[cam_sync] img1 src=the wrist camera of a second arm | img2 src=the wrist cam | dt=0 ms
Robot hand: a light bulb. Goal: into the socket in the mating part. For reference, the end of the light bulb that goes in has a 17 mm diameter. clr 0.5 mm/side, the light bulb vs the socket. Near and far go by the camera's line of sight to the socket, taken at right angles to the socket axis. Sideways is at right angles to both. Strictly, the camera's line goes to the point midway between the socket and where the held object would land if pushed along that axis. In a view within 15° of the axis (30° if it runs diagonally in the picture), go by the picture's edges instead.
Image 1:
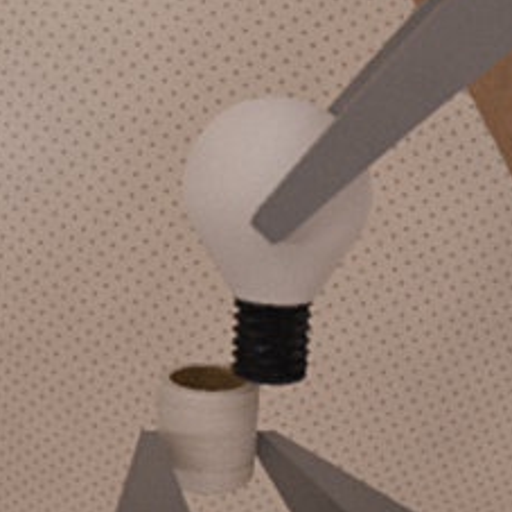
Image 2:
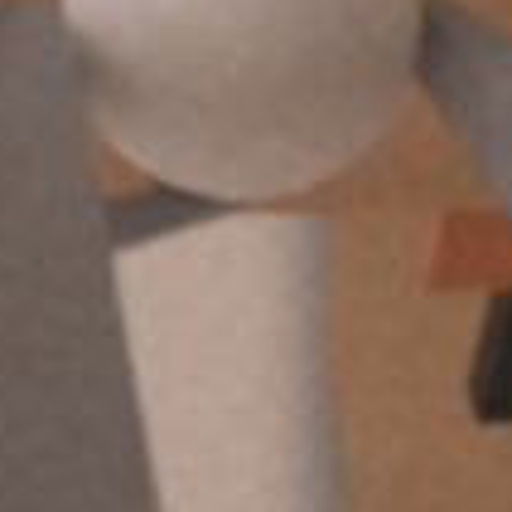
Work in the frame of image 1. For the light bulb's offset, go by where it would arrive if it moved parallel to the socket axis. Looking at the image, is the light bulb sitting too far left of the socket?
No
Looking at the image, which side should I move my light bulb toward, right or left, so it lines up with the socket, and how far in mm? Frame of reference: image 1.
Left, 13.3 mm
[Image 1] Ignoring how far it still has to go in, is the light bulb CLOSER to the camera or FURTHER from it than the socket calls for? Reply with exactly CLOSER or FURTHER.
CLOSER
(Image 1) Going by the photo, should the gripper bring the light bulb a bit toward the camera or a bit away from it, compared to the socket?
A bit away from the camera, 8.3 mm.
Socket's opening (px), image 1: (208, 377)
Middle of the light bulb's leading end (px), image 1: (269, 373)
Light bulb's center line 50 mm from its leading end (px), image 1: (278, 134)
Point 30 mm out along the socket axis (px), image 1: (211, 246)
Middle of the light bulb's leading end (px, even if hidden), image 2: (197, 143)
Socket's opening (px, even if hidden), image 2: (247, 62)
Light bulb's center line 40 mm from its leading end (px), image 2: (243, 14)
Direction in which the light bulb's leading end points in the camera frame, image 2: [-0.07, 0.35, 0.93]
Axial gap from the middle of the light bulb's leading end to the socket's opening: 4.6 mm
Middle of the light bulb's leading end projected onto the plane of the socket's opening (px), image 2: (193, 154)
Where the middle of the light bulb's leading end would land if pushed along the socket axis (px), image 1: (267, 393)
